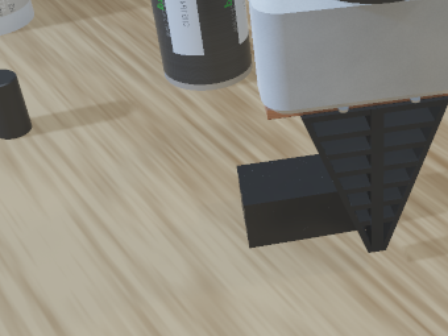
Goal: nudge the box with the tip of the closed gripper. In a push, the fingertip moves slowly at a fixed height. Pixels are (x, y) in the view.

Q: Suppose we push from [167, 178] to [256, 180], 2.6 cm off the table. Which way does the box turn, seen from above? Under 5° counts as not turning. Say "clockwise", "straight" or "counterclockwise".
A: straight
